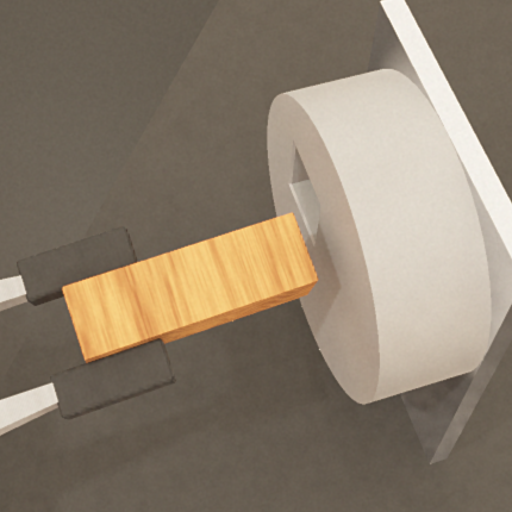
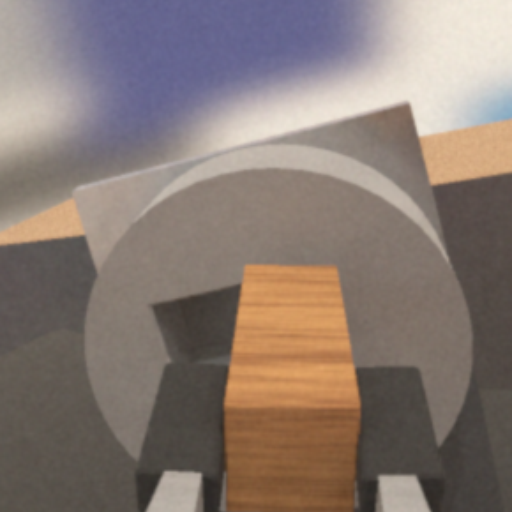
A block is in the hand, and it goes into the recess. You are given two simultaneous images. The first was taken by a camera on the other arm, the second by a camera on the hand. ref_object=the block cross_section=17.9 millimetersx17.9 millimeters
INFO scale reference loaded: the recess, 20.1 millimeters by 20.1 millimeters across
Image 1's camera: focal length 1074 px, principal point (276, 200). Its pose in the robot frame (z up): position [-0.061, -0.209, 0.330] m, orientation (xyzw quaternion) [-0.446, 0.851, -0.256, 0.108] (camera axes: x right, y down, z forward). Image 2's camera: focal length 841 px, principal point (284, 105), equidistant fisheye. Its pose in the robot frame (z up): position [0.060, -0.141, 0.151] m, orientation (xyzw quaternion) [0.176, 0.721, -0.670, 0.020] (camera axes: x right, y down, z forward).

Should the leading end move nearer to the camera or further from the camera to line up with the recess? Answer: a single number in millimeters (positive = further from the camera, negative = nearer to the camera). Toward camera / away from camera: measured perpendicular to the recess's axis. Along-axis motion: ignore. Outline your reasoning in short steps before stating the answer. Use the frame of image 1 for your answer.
Image 1: leading end at (301, 254), recess at (304, 194)
Image 2: leading end at (290, 307), recess at (208, 339)
Let g be the gap along the axis, d the offset away from image 1's camera, and s the offset downward in image 1
s ≈ 14.8 mm
In image 1 it looks 4.5 mm out along the axis: 0.97 g + 0.23 d - 0.01 s = 4.5
In image 2 it looks -11.6 mm out along the axis: 0.41 g + 0.91 d - 0.1 s = -11.6
Solving: g = 8.3 mm, d = -14.9 mm
Answer: +14.9
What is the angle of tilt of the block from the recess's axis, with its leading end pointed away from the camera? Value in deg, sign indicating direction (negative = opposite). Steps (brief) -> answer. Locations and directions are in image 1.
If it were straight, the block would be seen about 78° from end-on
It's seen about 78° from end-on
Its tail end leans 78 - 78 = 0°
Answer: 0
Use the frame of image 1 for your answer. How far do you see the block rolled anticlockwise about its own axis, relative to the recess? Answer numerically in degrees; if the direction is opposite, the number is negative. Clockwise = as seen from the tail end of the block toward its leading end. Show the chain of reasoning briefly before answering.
Across its leading end, its midline runs from (288, 221) to (313, 287)
Matched to the recess, that would run from (288, 225) to (314, 284)
So it's rolled about 16° clockwise
Answer: -16
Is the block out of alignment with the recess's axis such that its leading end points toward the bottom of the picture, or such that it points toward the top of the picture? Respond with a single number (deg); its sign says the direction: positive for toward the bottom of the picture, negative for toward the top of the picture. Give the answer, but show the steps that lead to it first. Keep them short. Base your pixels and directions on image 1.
Leading end at (301, 254)
50 mm back along its center line: (108, 318)
If it were straight, that would be at (105, 308)
The difference has a component of 11.0 px toward the bottom of the picture
At about 4.15 px/mm, that's 11.0 / 4.15 = 2.7 mm
Its tail end leans asin(2.7 / 50) = 3° that way, so its leading end points toward the top of the picture
Answer: -3
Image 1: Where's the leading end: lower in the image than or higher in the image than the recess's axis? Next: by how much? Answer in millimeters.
14.8 mm lower
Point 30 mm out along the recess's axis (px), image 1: (195, 222)
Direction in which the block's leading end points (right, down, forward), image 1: [0.93, -0.30, 0.20]
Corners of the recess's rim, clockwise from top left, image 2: (150, 307), (240, 286), (266, 370), (178, 389)
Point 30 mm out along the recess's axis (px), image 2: (186, 401)
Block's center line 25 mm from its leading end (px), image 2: (290, 360)
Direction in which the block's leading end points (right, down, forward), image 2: [0.00, -0.14, 0.99]
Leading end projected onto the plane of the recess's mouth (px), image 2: (291, 293)
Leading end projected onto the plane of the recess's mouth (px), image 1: (332, 245)
